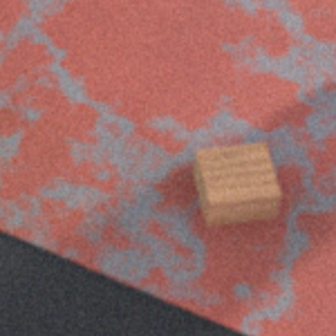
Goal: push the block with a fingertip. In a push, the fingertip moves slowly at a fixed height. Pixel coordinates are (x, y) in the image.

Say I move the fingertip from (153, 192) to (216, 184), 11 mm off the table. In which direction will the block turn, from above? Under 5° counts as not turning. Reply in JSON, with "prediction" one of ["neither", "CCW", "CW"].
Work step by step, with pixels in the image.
In the image, it goes mostly right.
The center of mass is at (236, 183).
The push's line passes through the center of mass.
Pushing right, through the center of mass, slides it with almost no turn.
Answer: {"prediction": "neither"}
